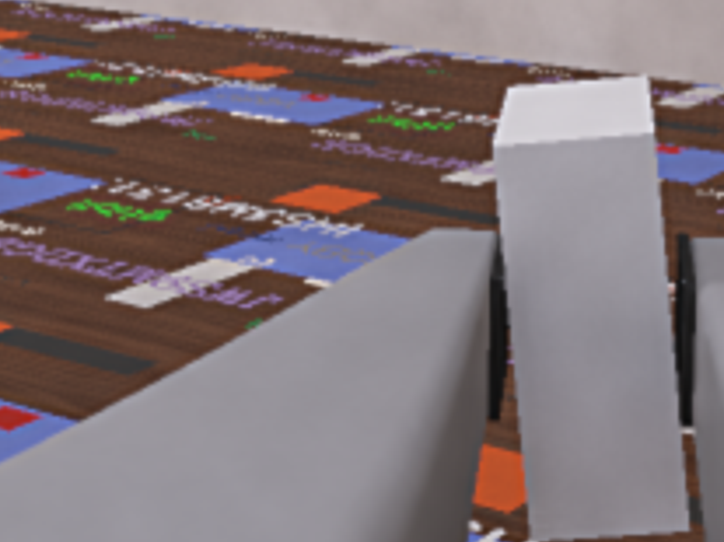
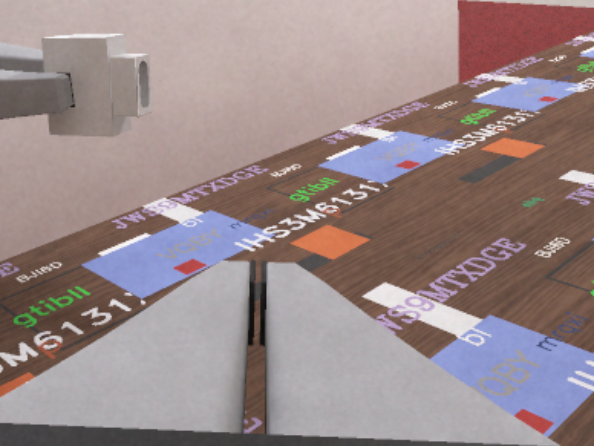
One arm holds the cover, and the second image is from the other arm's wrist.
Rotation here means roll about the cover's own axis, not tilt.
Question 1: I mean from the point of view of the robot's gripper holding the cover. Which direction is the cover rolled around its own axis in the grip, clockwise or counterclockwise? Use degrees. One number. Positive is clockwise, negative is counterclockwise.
-7
